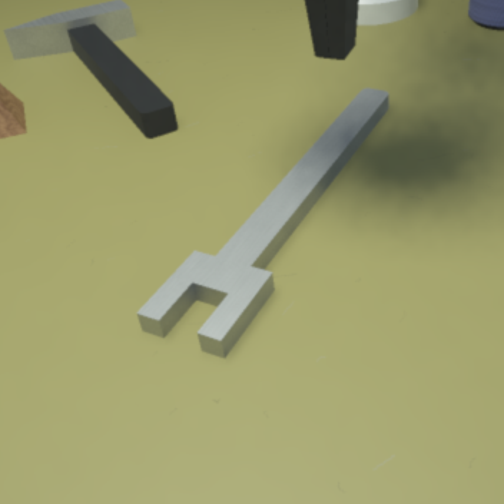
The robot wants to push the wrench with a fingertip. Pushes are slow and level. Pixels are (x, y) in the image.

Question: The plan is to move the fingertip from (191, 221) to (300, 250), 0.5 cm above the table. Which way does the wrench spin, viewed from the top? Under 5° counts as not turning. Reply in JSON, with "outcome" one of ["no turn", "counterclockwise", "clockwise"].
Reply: {"outcome": "counterclockwise"}
